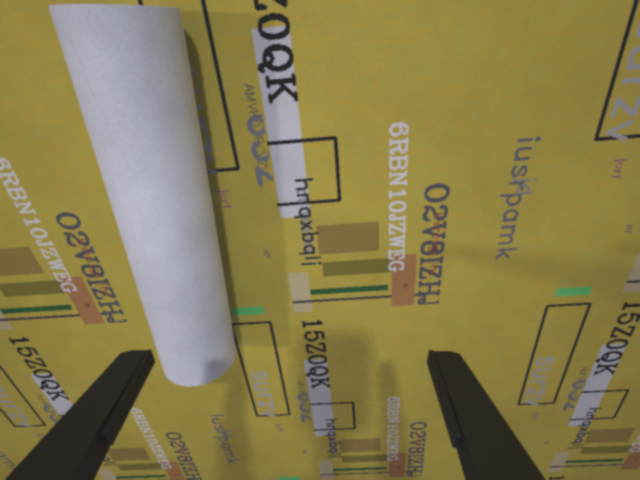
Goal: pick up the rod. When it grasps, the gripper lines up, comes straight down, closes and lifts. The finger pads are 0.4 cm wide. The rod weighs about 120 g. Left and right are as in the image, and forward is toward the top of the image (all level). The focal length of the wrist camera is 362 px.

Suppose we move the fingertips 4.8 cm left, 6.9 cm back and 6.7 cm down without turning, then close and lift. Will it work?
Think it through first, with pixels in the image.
Open fingertips: (144, 348) and (276, 348)
Their height above the table: 1.3 cm
Way in: clear.
The fingers overlap it by 2.1 cm from their tips.
Width at the pads: 3.3 cm
Once gripped, the pads press on it head-on.
Weight: about 120 g
Center of mass: (169, 226), 7.1 cm horizontally from the middle of where it's gripped
The pads can hold that.
Answer: Yes

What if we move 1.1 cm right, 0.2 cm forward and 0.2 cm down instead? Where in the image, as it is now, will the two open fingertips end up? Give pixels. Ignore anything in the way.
(202, 341) and (473, 342)

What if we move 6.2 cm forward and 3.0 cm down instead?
(144, 60) and (436, 57)

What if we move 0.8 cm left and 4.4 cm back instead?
(159, 456) and (378, 457)

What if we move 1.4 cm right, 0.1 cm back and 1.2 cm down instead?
(224, 324) and (469, 324)
